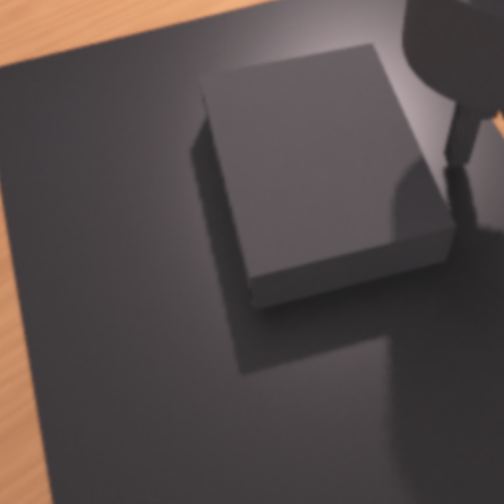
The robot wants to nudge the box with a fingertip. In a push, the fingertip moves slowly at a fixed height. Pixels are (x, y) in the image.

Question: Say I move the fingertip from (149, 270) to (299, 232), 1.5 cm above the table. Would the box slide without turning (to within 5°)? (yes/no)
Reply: no
